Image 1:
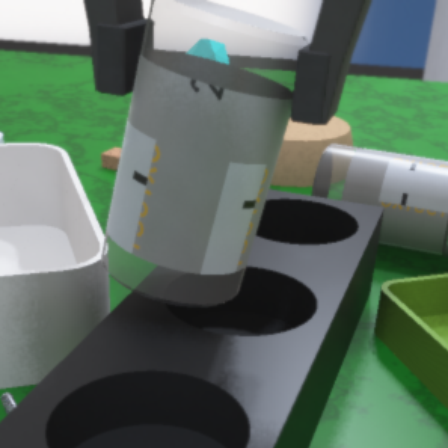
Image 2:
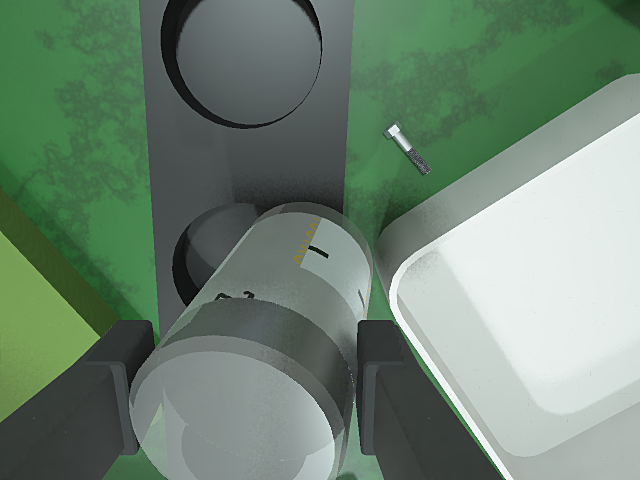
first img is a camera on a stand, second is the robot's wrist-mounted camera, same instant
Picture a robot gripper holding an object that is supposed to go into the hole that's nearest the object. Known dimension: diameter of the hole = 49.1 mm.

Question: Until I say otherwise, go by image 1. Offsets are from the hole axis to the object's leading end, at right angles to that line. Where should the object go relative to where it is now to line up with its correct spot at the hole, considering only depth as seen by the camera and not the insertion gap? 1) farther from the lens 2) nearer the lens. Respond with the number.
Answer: 2
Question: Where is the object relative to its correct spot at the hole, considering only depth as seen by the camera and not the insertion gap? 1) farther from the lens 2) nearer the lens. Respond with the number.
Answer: 1
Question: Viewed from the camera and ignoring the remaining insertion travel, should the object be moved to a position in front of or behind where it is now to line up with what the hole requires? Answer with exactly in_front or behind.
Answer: in_front
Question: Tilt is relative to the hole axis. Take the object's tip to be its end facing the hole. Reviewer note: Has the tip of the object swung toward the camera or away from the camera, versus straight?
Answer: The tip has swung 3° toward the camera.
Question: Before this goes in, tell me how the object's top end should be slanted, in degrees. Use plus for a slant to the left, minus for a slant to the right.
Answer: +12°
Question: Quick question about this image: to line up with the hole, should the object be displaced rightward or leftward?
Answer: It should be displaced rightward.
